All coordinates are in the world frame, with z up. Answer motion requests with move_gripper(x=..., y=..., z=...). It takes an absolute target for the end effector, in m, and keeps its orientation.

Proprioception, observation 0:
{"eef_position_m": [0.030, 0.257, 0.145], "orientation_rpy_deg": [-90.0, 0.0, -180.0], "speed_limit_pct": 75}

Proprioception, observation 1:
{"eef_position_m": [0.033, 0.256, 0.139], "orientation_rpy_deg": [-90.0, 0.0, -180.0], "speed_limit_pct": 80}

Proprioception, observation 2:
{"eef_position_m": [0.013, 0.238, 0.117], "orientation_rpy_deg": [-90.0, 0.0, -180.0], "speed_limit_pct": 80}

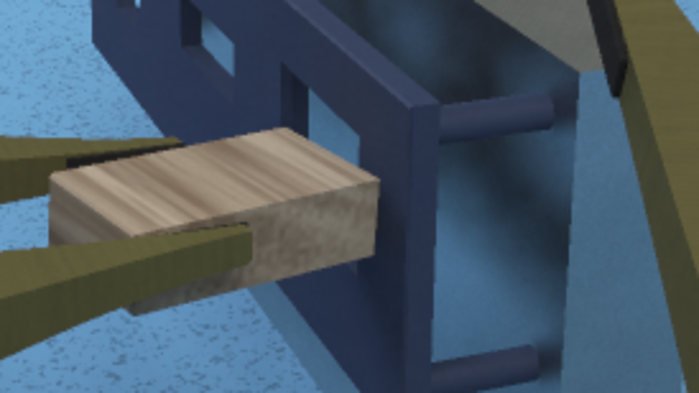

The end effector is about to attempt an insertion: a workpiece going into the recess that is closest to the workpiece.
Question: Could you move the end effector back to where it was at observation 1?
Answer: move_gripper(x=0.033, y=0.256, z=0.139)

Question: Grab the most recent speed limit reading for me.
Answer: 80%
